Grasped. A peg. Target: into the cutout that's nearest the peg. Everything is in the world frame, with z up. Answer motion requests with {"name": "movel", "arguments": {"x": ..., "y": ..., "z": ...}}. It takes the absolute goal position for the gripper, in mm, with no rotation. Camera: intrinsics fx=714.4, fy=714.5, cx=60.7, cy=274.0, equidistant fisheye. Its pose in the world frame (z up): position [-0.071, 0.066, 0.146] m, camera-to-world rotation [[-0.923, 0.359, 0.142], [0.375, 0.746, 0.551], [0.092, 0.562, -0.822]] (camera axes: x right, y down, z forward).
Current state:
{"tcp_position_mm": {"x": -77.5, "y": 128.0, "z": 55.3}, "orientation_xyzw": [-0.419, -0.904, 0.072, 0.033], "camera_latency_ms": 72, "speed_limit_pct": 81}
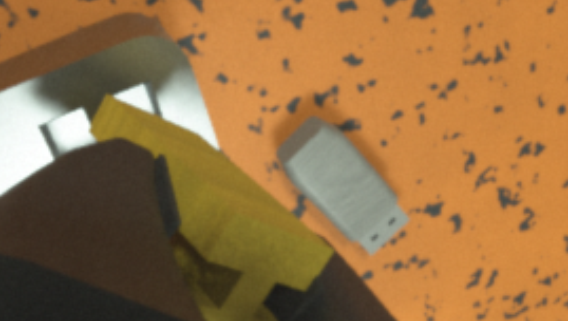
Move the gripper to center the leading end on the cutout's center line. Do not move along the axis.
{"name": "movel", "arguments": {"x": -76.1, "y": 132.0, "z": 55.3}}
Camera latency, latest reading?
72 ms
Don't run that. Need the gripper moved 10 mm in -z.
{"name": "movel", "arguments": {"x": -77.5, "y": 128.0, "z": 45.3}}
